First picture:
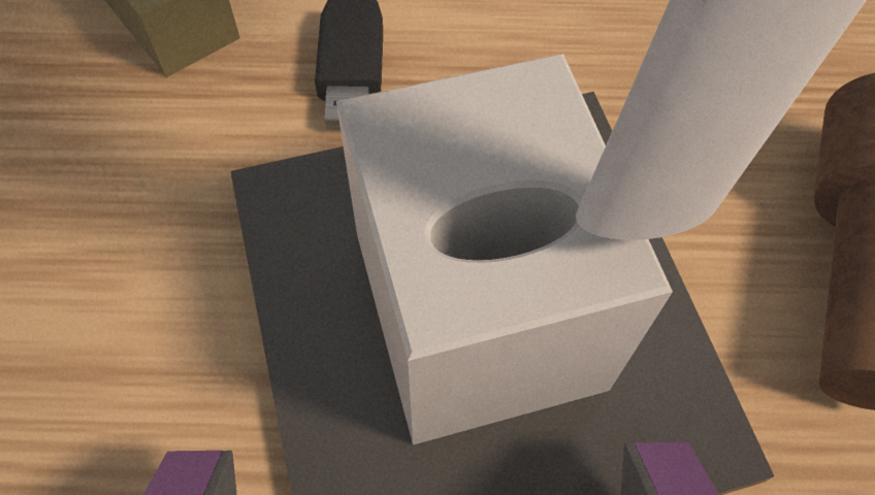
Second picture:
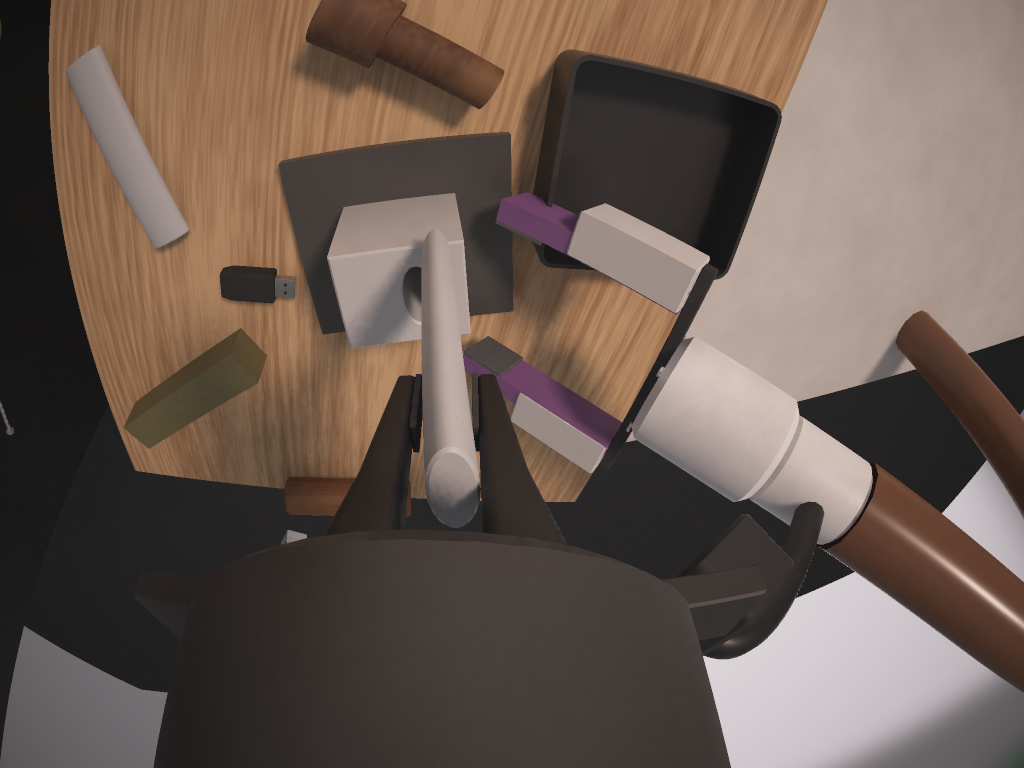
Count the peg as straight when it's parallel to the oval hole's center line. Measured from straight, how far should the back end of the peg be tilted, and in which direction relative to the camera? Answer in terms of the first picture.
2.9°, toward the camera

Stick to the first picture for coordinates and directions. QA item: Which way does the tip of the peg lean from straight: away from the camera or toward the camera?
The tip leans 2.9° toward the camera.

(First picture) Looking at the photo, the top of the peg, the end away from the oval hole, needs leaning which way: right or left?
left

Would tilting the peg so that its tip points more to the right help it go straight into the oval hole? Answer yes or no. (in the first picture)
yes

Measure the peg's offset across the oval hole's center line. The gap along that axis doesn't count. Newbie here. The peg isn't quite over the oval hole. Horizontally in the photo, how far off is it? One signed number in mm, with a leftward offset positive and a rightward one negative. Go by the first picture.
-22.7 mm

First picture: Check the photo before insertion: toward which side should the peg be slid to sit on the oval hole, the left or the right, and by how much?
The left, 22.7 mm

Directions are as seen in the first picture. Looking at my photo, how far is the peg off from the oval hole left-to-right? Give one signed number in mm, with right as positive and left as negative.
+22.7 mm

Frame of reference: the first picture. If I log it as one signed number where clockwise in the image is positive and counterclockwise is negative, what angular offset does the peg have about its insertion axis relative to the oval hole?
2.7°

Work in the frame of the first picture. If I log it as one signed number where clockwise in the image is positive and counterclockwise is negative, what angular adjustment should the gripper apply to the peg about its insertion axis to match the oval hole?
-2.7°
